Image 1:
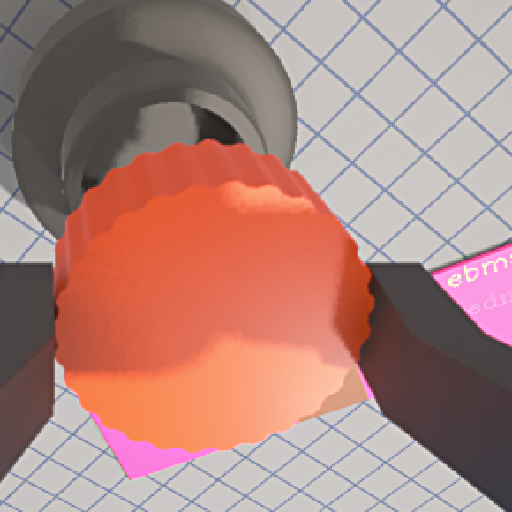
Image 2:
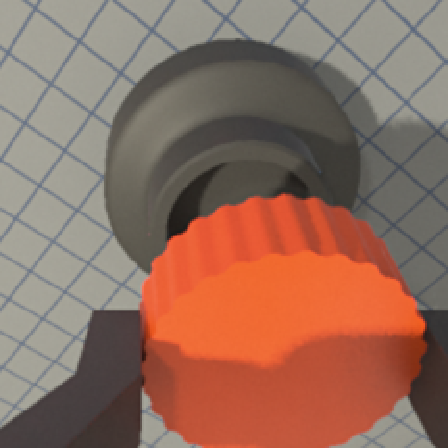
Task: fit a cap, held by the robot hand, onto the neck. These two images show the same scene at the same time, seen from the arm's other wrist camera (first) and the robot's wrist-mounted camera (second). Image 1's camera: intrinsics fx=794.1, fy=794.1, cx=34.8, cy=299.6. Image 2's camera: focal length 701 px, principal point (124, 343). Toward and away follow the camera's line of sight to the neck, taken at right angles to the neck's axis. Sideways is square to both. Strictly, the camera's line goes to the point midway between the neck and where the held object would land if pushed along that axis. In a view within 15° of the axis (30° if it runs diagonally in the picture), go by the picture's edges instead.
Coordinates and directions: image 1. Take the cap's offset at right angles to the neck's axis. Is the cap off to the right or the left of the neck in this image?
The left
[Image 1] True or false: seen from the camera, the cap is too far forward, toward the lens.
False
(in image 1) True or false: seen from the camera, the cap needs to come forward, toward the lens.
True
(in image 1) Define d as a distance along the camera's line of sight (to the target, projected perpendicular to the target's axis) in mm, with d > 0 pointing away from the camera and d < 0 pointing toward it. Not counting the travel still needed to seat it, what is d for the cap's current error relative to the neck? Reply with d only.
1.5
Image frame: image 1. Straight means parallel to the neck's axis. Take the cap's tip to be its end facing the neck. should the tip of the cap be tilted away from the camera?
no
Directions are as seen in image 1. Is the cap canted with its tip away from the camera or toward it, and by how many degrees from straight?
Tip away from the camera, 2°
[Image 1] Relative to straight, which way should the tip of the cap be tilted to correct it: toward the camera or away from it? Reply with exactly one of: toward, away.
toward
